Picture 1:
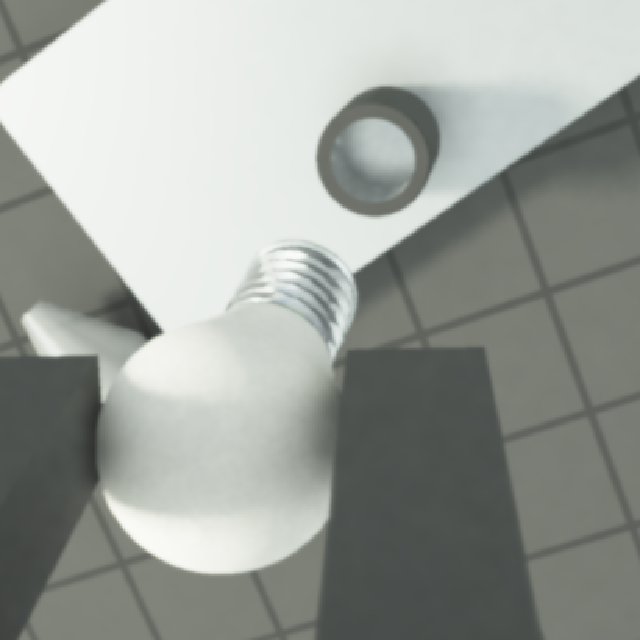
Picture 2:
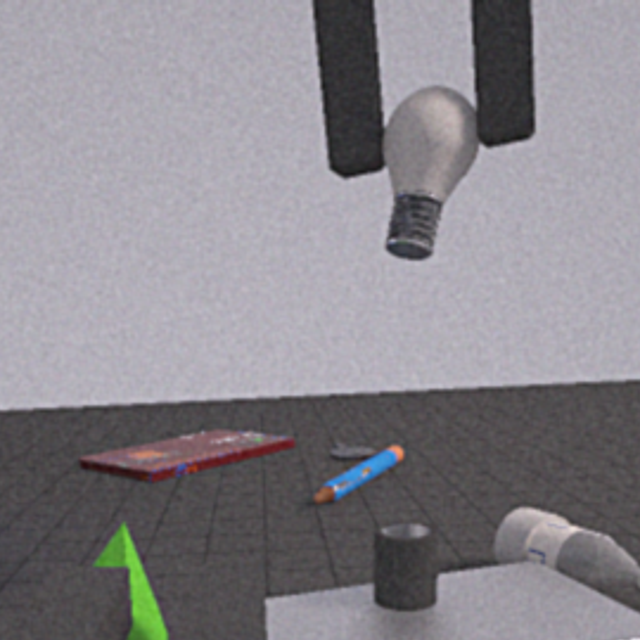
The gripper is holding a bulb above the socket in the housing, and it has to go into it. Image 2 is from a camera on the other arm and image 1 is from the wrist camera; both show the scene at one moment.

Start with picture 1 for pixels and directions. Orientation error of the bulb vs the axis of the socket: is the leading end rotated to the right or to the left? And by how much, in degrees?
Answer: 7.6° right
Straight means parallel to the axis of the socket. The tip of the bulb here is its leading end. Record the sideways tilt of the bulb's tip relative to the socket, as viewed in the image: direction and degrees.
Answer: Right, 7.6°
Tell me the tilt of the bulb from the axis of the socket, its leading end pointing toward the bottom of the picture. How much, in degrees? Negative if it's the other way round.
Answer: -19.2
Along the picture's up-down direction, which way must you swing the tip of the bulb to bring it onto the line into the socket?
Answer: Downward
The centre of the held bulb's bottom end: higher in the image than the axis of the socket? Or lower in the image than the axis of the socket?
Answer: lower
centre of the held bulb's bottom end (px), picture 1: [304, 285]
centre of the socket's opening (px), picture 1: [372, 160]
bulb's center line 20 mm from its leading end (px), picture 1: [244, 405]
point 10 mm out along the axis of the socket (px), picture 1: [364, 172]
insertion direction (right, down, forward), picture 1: [0.09, -0.30, 0.95]
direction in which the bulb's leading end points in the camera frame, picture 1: [0.21, -0.59, 0.78]
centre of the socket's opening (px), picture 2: [406, 530]
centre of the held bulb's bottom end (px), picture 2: [408, 251]
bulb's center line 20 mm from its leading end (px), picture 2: [425, 167]
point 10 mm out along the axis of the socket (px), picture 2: [406, 494]
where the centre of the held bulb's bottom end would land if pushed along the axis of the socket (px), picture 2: [403, 529]
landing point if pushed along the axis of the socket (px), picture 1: [378, 168]
